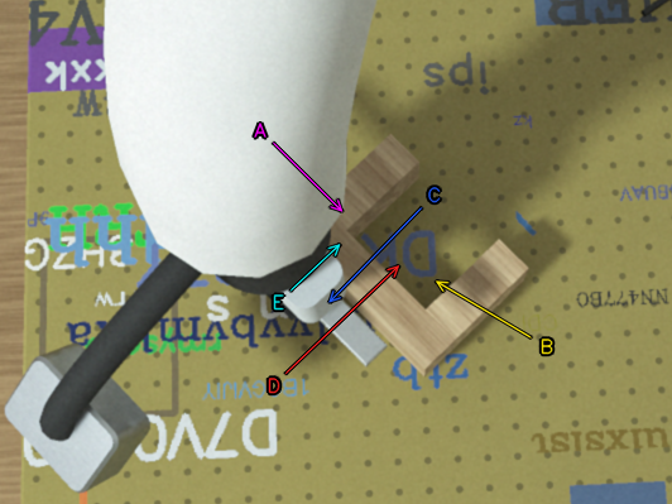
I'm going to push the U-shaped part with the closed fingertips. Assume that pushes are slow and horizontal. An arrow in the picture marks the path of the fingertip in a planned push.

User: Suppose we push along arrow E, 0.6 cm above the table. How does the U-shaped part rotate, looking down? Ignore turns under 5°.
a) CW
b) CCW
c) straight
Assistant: a
